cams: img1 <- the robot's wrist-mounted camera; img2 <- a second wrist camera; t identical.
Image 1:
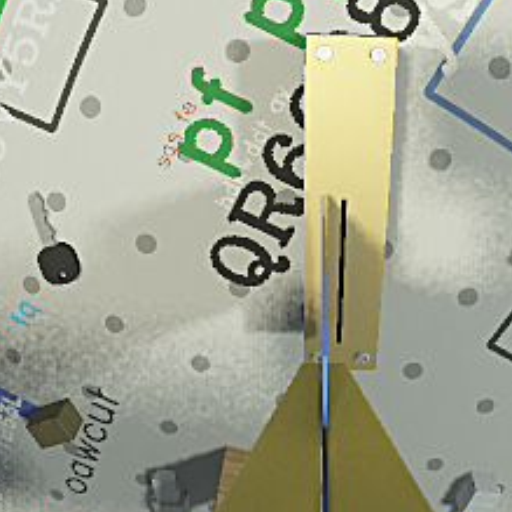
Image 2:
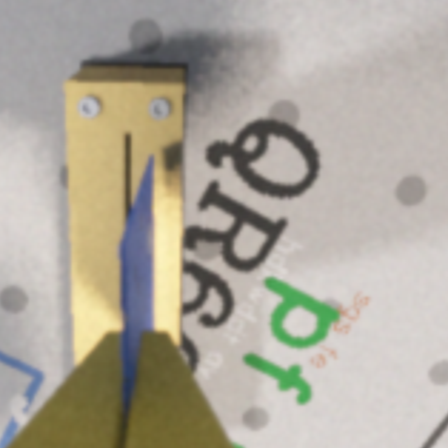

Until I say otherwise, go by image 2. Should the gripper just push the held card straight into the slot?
Not yet. Swing the held card's back end 3° farther from the camera, pivoting on its leading end. Shift the held card 7.0 mm left and 2.4 mm closer to the camera. Then guide it straight in.
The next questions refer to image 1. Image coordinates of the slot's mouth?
x=341, y=275
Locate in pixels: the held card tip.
x=322, y=272
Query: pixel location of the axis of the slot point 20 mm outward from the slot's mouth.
x=343, y=301
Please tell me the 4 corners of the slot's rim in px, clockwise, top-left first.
x=341, y=200, x=346, y=200, x=341, y=342, x=336, y=342
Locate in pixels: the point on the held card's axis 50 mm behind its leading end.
x=323, y=360
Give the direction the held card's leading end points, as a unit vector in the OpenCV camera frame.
[-0.01, -0.57, 0.82]
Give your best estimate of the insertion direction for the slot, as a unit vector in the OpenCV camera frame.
[0.00, -0.52, 0.85]
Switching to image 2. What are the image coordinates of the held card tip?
x=153, y=265
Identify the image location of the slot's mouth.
x=128, y=244
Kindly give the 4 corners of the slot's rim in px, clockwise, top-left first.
x=123, y=135, x=131, y=135, x=132, y=342, x=125, y=342
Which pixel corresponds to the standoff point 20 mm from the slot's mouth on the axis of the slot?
x=122, y=271
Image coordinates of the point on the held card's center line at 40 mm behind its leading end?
x=144, y=321
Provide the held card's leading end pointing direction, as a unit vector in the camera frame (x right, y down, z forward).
[0.01, -0.34, 0.94]
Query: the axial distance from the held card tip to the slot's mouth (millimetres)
5.6 mm
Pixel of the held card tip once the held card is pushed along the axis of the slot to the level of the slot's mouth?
x=154, y=258
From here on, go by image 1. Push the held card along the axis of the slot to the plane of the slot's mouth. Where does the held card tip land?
x=322, y=265
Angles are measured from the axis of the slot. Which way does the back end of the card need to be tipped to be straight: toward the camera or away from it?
The back end needs to be tipped toward the camera.
